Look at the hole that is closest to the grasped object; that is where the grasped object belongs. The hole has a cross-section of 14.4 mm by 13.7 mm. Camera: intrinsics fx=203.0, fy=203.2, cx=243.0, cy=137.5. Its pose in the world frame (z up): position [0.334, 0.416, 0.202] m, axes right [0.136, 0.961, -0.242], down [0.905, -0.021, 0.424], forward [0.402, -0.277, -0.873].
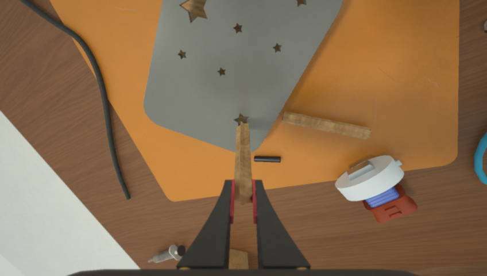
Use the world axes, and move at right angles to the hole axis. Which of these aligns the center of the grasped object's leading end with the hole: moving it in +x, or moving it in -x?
-x
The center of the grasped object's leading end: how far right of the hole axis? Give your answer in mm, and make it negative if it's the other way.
1.3
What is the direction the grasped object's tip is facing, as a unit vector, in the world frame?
[-0.14, -0.23, -0.96]
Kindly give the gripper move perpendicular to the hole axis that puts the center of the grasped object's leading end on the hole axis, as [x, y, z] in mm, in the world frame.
[-3.0, -0.8, 0.6]
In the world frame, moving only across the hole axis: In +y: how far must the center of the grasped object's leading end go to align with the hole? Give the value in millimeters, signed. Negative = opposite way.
-0.8
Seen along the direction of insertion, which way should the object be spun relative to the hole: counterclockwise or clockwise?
It should be spun clockwise.
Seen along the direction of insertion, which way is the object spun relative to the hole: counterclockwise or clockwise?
It's spun counterclockwise.
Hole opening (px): (241, 120)
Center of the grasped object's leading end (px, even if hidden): (243, 126)
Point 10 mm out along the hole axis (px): (241, 125)
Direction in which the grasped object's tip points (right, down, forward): [0.00, -0.53, 0.84]
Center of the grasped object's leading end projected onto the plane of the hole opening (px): (243, 123)
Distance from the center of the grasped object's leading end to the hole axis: 3.2 mm
